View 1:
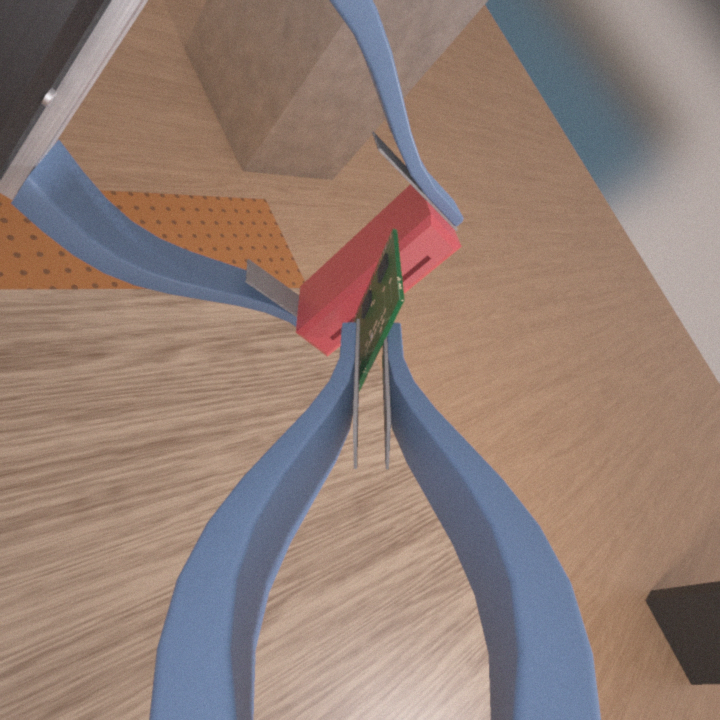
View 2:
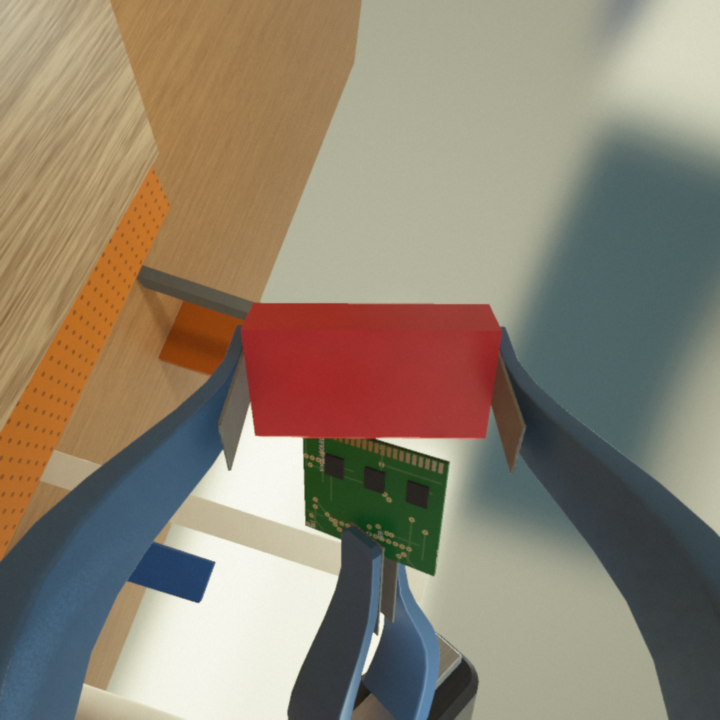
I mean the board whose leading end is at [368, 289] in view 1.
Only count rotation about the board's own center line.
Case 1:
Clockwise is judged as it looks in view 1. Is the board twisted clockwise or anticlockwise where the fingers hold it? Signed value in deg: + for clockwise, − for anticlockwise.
20.8

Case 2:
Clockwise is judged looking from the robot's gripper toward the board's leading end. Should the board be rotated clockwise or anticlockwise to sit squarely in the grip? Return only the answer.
Anticlockwise

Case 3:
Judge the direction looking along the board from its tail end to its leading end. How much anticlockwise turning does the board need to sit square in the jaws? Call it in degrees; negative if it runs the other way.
20.8
